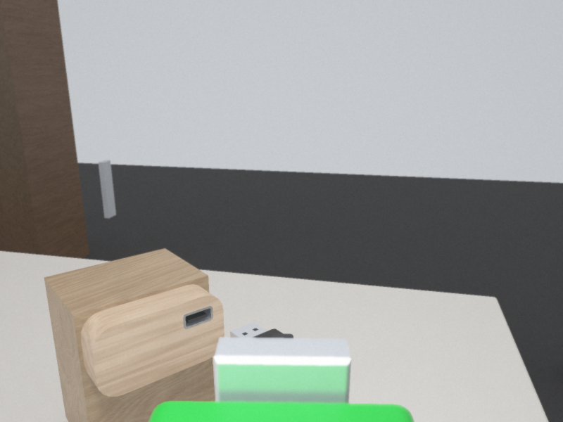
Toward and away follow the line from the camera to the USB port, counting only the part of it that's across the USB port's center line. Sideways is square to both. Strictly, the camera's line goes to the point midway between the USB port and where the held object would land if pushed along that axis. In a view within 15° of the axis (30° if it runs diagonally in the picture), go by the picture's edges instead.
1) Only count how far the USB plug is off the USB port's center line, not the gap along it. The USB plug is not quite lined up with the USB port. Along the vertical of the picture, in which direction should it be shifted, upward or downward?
Downward
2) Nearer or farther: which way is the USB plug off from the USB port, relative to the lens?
Farther
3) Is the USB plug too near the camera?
No
